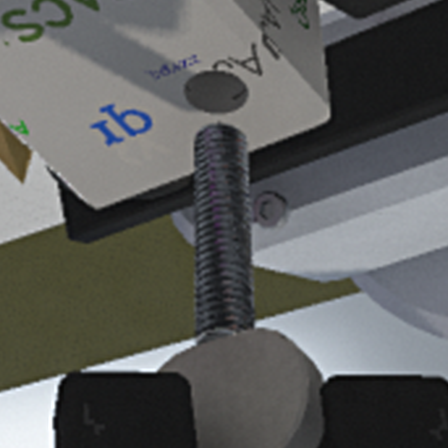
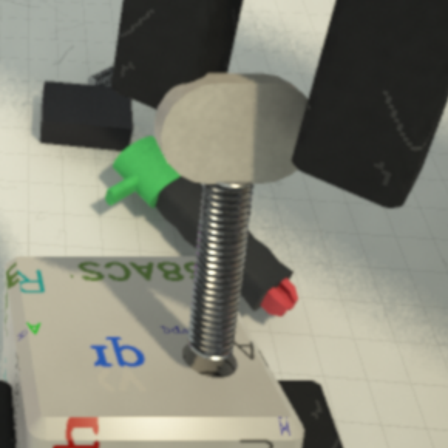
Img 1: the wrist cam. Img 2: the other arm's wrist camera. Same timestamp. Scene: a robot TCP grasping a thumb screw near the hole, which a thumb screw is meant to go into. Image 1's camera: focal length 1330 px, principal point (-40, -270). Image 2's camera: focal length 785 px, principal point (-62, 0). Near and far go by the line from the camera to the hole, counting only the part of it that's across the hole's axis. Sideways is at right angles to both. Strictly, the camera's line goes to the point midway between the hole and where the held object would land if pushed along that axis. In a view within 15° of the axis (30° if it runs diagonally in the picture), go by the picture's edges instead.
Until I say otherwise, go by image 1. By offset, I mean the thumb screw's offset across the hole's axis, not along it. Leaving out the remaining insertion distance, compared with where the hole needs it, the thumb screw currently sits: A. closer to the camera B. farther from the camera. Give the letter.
B
